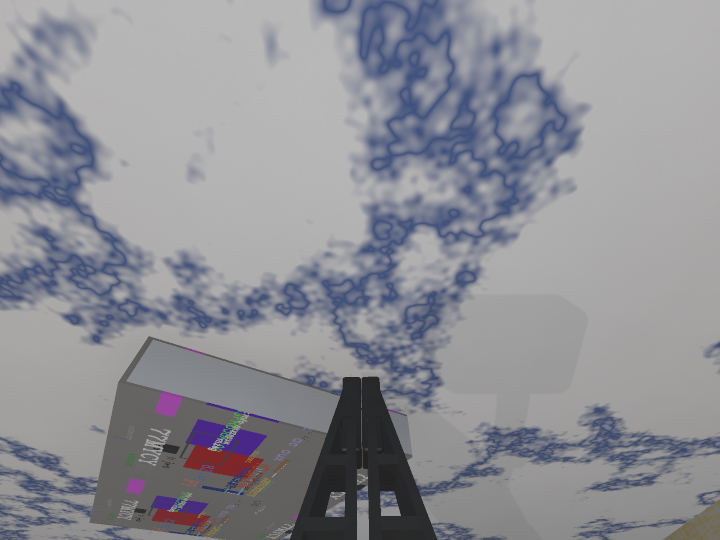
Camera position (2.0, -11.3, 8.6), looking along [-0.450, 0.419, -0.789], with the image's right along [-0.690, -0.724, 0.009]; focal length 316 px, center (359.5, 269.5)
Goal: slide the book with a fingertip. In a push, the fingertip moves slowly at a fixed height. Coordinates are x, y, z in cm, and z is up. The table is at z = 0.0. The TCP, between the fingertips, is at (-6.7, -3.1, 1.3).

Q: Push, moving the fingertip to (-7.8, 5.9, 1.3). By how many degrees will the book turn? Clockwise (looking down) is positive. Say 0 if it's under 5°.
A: 0

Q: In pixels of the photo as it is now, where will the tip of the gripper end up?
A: (256, 459)

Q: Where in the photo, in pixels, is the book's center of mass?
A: (230, 474)
